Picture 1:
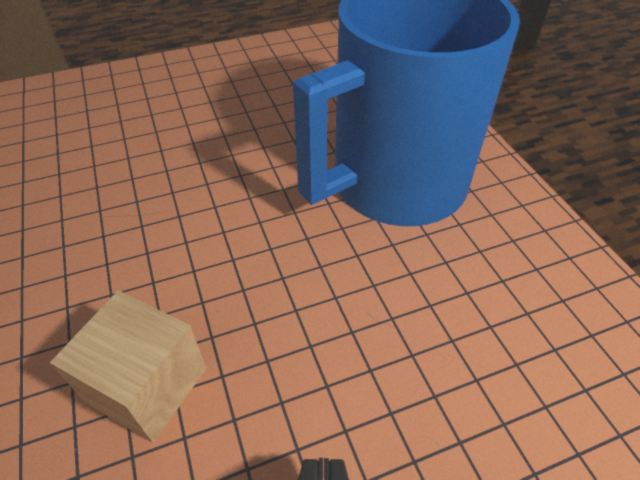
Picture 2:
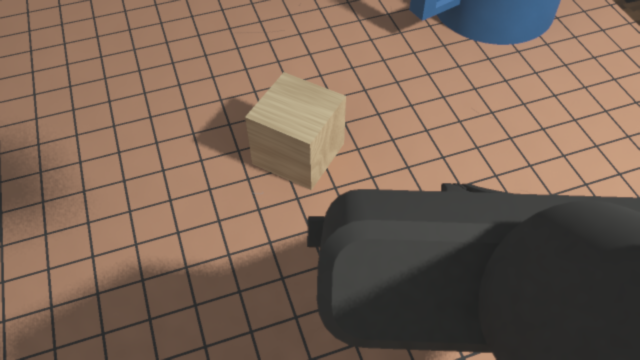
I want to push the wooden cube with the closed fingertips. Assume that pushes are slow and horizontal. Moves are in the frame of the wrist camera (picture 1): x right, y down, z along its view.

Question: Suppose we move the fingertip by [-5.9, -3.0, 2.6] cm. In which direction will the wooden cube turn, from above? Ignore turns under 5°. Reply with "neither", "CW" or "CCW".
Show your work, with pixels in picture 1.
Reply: The push goes from [323, 472] to [166, 360].
In picture 1, it goes mostly left.
The center of mass is at [135, 365]. Projected to the push's height, it's at [132, 360].
The push's line passes above the center of mass.
Pushing left, above the center of mass, turns it counterclockwise.
Answer: CCW
